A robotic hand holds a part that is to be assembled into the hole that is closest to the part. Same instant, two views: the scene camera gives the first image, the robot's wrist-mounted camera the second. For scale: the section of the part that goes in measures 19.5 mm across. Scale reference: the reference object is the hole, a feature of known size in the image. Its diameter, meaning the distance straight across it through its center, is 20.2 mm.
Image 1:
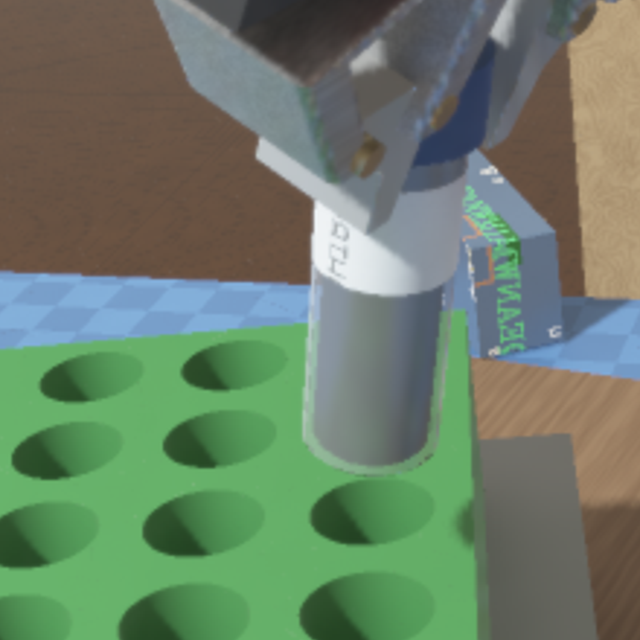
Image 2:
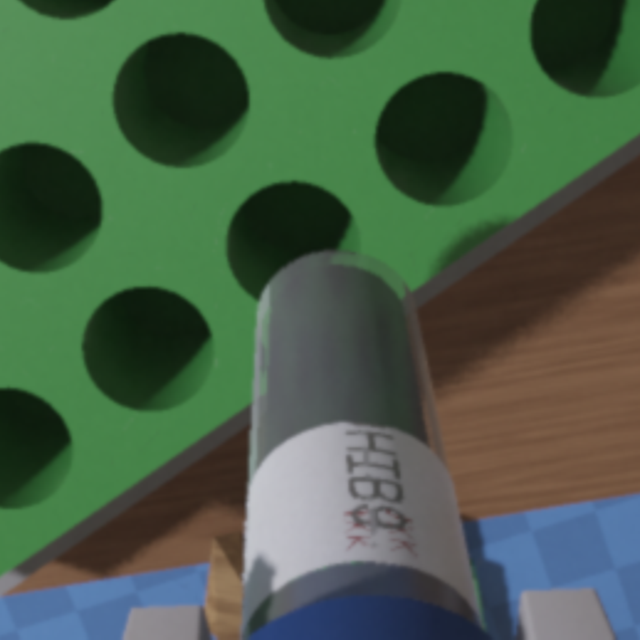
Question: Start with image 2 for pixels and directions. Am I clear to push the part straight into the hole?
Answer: No. Swing the part's back end 12 degrees nearer to the camera, pivoting on its tip. Move the part 6 mm to the left. Then slide it straight in.
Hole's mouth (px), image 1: [366, 610]
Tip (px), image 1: [369, 439]
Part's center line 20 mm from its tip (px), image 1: [379, 322]
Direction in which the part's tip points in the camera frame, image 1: [-0.02, 0.84, 0.54]
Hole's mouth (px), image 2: [293, 246]
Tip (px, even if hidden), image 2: [336, 315]
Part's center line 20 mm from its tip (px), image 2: [345, 428]
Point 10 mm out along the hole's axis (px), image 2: [291, 270]
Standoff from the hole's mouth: 26 mm
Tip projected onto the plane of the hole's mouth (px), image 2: [332, 244]
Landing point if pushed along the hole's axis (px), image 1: [388, 590]
